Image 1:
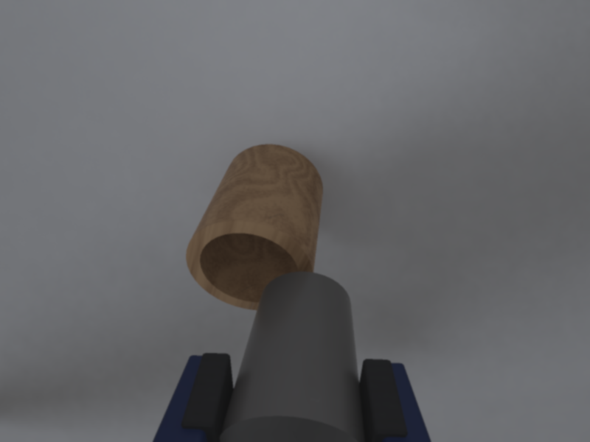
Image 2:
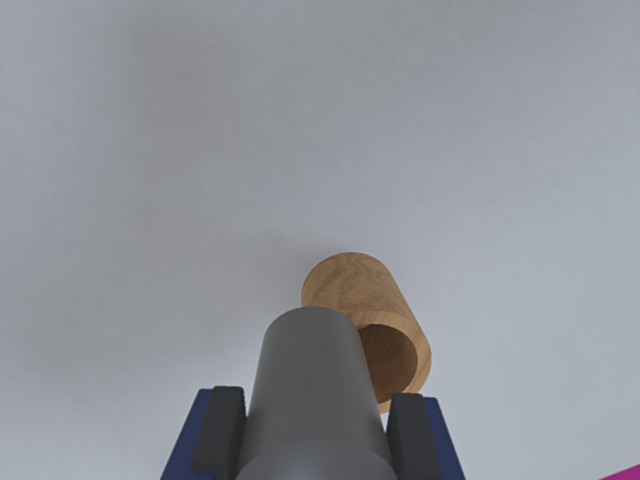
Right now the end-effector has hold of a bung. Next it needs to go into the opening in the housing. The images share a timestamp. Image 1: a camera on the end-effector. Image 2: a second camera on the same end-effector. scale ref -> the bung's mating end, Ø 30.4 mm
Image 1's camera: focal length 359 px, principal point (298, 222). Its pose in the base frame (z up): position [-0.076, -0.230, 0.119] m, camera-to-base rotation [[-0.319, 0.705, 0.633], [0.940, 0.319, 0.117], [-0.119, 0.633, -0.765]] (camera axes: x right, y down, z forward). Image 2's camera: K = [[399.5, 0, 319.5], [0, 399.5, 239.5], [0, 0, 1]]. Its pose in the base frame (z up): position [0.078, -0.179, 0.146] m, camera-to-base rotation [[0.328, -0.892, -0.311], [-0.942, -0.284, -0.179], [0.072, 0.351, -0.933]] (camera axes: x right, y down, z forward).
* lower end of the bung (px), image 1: (305, 305)
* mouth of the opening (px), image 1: (249, 270)
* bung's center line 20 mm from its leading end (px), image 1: (300, 361)
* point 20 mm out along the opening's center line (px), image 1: (232, 326)
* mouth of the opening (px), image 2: (368, 366)
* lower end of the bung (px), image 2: (311, 346)
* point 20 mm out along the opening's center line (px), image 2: (383, 415)
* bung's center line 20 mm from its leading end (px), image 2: (313, 401)
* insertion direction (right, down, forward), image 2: [-0.07, -0.35, 0.93]
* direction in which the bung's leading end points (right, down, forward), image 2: [-0.04, -0.43, 0.90]
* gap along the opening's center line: 3 mm
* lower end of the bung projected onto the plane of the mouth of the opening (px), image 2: (311, 340)
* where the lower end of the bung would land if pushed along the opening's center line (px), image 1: (306, 297)

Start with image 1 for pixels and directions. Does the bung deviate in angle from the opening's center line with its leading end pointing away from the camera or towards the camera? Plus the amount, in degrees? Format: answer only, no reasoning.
5° away

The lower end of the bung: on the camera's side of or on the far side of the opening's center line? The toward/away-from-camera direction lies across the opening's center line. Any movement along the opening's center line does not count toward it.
far side

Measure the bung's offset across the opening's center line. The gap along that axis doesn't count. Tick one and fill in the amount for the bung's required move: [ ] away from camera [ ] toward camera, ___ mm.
Toward camera, 7 mm

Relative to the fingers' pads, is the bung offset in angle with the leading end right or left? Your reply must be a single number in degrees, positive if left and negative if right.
-3

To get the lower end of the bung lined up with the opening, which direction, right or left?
left

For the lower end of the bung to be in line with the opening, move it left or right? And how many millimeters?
19 mm left

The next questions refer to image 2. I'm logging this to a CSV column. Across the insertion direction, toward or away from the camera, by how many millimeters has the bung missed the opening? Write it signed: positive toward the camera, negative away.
13

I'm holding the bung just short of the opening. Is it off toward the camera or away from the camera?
It's off toward the camera.
